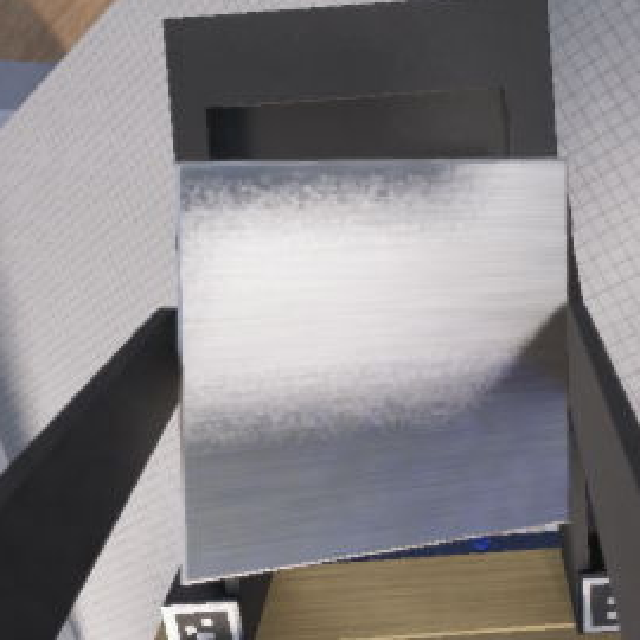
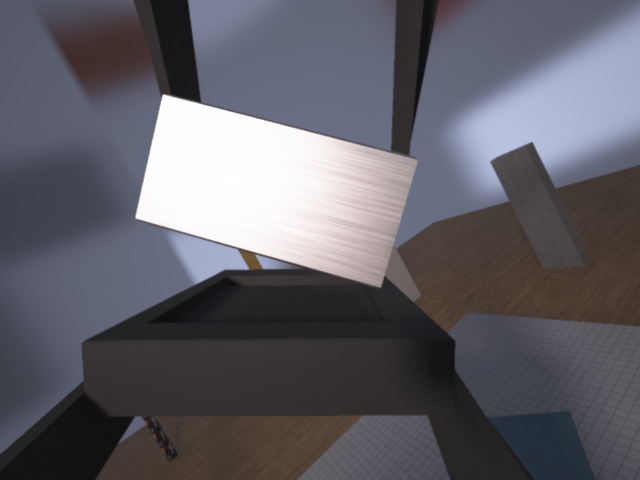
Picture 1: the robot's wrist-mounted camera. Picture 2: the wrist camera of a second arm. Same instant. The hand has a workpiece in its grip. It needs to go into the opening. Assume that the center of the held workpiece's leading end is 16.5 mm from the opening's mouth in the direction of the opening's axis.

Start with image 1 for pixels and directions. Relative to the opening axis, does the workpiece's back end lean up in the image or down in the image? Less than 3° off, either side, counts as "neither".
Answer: neither
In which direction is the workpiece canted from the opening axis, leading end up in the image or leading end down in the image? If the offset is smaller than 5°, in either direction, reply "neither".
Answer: neither
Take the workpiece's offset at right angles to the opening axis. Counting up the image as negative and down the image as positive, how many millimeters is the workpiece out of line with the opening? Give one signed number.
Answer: +9.4 mm
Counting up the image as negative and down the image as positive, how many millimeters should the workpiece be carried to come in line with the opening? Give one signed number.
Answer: -9.4 mm
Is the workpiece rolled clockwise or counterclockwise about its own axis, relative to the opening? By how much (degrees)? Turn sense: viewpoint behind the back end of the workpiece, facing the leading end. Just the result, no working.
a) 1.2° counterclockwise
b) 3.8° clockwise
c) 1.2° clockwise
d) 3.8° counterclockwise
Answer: b
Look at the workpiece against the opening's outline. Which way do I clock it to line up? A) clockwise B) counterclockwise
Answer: B
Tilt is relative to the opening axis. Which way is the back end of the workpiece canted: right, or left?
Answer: It's canted right.
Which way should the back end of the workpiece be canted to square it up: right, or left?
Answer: It should be canted left.
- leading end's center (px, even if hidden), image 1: (359,314)
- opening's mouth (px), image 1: (367,246)
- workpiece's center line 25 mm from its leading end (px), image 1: (385,352)
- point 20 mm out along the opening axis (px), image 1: (353,263)
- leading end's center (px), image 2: (281,245)
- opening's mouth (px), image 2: (286,291)
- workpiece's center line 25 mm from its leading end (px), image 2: (302,163)
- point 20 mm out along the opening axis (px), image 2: (285,232)
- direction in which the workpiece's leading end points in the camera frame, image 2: [-0.26, 0.96, 0.07]
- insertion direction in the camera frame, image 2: [0.01, 1.00, 0.07]
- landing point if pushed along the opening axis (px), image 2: (282,299)
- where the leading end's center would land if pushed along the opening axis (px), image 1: (370,294)
